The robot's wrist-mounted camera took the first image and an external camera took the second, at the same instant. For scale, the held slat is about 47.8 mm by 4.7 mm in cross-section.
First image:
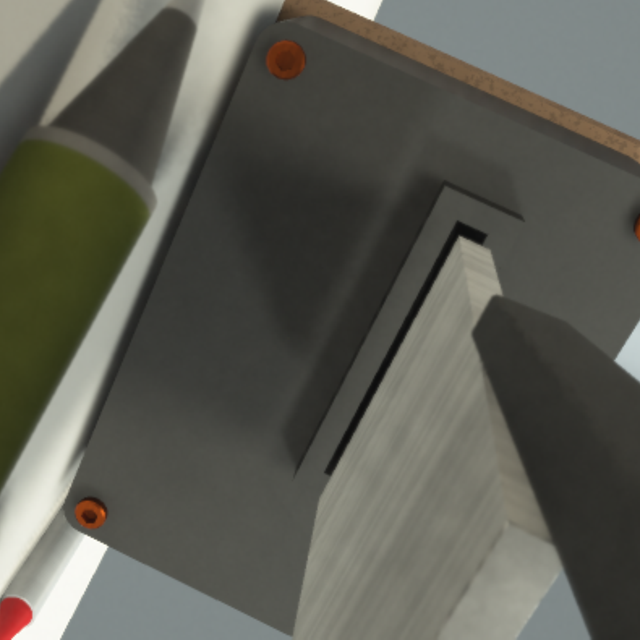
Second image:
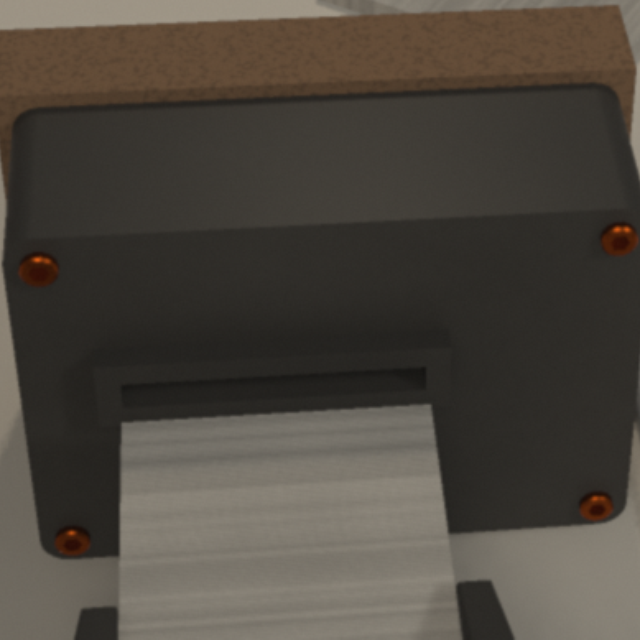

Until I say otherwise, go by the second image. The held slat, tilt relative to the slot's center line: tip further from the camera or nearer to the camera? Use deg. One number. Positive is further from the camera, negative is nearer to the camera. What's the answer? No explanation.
0.0
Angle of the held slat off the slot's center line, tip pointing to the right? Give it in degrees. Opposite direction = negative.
0.1
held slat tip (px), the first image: (399, 381)
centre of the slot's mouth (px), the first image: (401, 360)
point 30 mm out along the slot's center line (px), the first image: (397, 450)
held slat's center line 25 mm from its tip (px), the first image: (396, 462)
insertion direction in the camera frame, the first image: [0.19, -0.27, 0.94]
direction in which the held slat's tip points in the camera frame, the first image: [0.19, -0.27, 0.94]
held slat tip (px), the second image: (277, 423)
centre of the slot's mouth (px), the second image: (275, 387)
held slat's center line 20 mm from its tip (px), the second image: (283, 518)
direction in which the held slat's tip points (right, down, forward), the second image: [-0.12, -0.63, 0.77]
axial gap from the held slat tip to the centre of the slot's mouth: 8.1 mm
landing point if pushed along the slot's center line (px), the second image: (275, 387)
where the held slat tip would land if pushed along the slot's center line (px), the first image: (400, 360)
